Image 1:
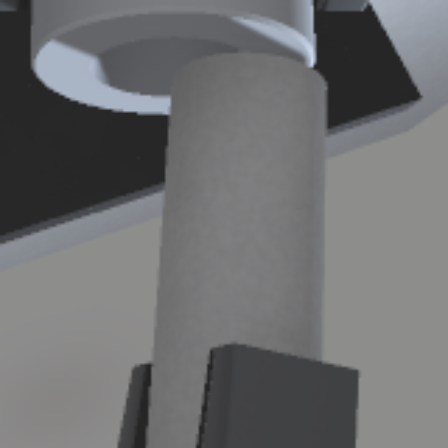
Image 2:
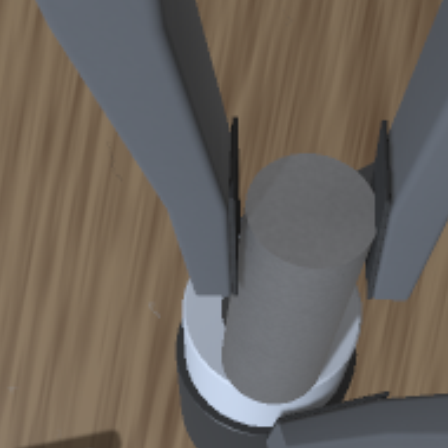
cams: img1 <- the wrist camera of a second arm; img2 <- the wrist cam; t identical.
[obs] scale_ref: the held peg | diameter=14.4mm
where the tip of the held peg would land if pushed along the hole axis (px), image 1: (248, 78)
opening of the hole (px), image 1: (171, 68)
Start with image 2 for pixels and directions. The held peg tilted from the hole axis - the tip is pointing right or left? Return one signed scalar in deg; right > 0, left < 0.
-2
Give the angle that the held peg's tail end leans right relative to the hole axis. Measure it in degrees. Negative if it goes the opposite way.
2
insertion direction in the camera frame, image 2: [-0.05, 0.29, 0.96]
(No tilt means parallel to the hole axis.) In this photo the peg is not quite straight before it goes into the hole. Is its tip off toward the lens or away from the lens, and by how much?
Toward the lens, 6°
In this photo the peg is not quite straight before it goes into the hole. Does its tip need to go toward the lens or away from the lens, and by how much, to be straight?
Away from the lens, 6°
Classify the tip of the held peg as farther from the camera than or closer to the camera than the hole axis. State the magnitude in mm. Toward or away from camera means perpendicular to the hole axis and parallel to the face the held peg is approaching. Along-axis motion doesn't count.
closer, 7.6 mm
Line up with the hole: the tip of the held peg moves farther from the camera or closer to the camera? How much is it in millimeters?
farther, 7.6 mm
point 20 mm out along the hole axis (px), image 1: (173, 284)
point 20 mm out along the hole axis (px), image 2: (282, 249)
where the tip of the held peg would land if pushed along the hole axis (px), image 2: (271, 359)
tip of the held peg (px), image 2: (272, 357)
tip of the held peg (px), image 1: (248, 87)
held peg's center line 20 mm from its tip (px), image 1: (239, 295)
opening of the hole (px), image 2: (272, 309)
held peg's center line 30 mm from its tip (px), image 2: (302, 246)
